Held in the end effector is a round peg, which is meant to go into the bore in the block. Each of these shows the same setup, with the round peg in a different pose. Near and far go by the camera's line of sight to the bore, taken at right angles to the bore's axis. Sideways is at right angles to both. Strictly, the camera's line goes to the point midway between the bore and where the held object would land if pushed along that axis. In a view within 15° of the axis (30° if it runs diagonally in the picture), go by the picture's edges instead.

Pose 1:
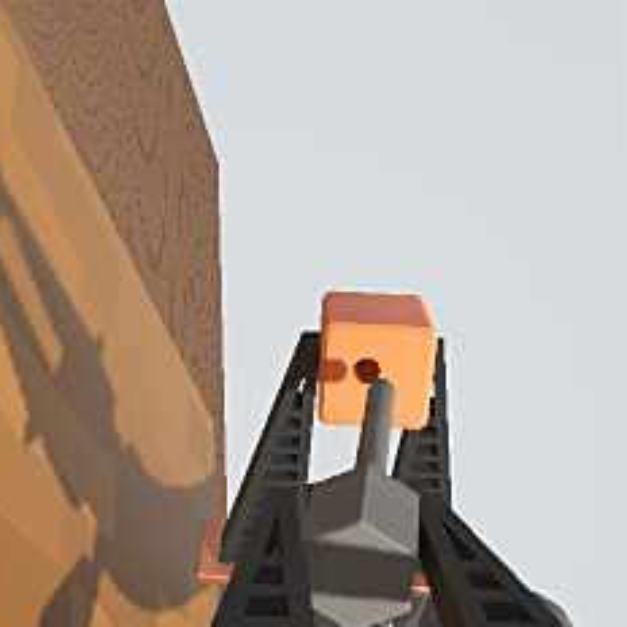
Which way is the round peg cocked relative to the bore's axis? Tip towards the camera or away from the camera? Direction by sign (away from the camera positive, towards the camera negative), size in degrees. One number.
-1
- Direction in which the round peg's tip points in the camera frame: [0.17, -0.45, 0.87]

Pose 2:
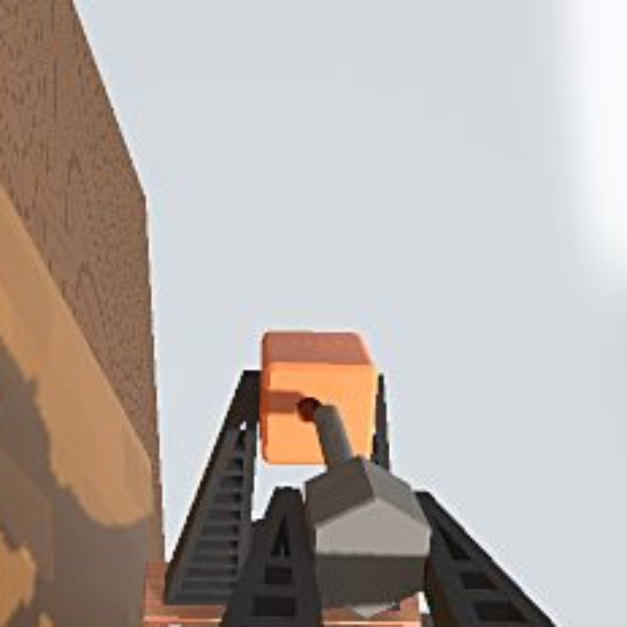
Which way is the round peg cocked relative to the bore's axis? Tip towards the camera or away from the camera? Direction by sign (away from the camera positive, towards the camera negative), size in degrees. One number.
3
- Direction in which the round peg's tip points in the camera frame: [-0.02, -0.34, 0.94]

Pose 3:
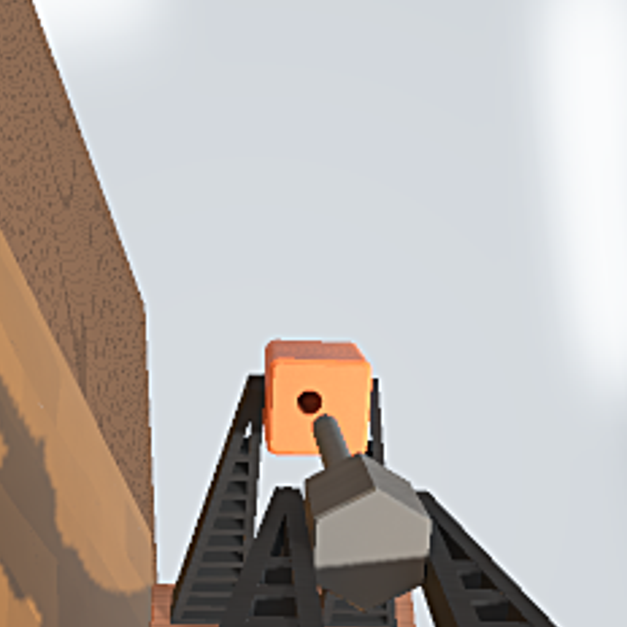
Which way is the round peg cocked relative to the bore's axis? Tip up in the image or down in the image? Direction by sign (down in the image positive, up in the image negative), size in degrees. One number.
0
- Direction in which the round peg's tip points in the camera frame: [-0.02, -0.30, 0.95]

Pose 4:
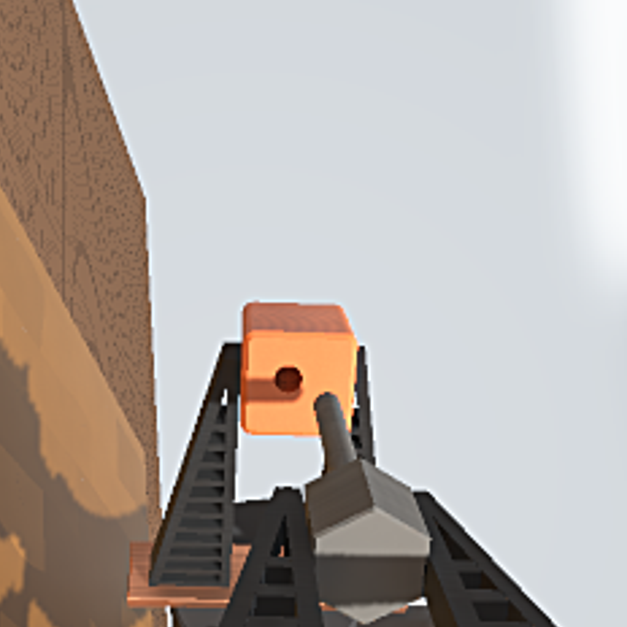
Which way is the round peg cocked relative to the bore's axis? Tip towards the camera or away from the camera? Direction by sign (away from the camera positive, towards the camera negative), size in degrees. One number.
0
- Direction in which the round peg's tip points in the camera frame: [-0.02, -0.39, 0.92]

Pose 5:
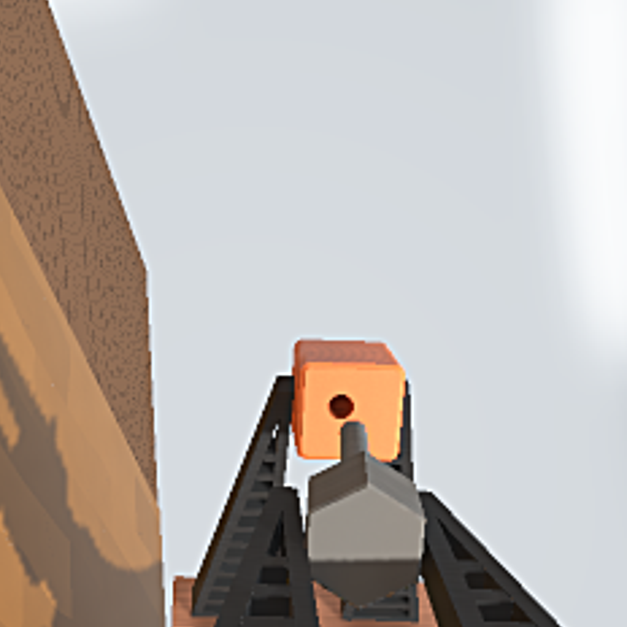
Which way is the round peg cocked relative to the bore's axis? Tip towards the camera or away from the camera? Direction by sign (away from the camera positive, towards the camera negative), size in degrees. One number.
5
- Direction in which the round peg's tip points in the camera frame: [0.07, -0.27, 0.96]

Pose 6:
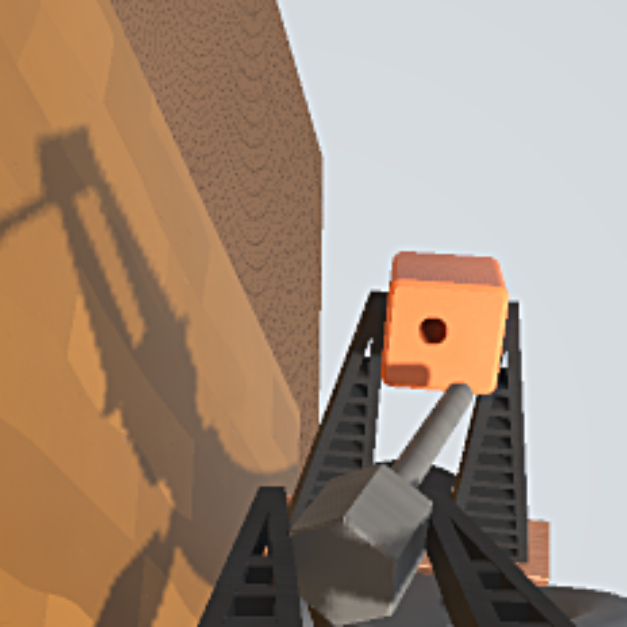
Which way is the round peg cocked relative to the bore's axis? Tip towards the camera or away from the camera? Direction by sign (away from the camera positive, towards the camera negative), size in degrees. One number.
-1
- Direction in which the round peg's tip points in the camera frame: [0.41, -0.43, 0.80]

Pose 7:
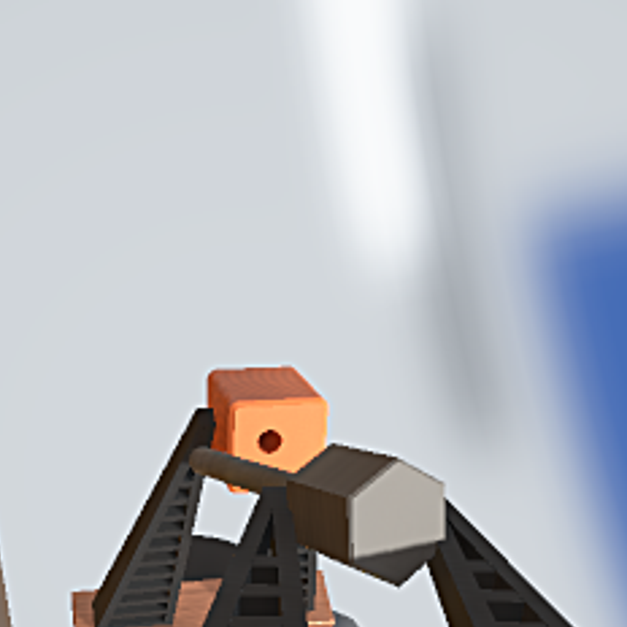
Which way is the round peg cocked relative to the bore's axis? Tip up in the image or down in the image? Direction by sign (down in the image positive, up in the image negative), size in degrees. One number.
13
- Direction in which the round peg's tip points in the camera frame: [-0.45, -0.14, 0.88]
